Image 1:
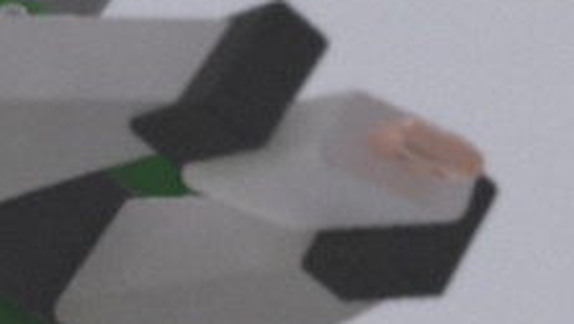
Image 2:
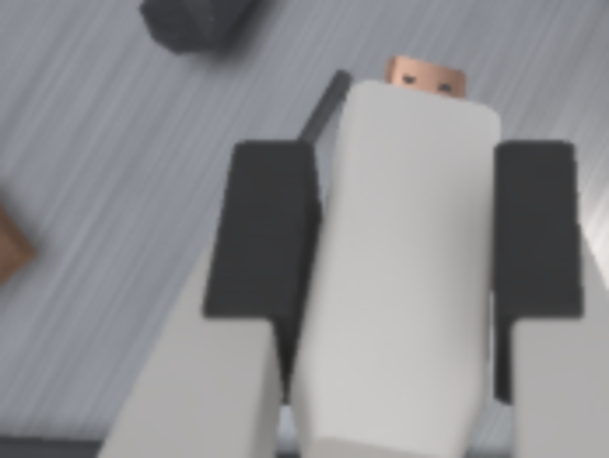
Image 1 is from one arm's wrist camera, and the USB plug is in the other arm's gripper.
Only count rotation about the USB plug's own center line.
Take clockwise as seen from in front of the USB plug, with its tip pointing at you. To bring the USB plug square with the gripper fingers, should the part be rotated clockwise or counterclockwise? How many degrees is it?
clockwise, 15°
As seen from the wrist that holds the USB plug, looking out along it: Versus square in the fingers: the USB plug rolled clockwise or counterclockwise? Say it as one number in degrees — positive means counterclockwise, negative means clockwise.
-15
